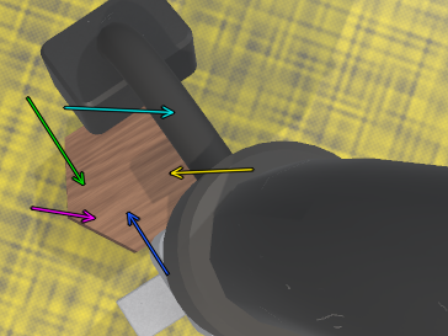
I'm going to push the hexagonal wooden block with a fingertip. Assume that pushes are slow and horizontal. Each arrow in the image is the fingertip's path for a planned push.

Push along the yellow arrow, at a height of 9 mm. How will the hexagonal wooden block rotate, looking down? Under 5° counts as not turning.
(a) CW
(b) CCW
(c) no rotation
c
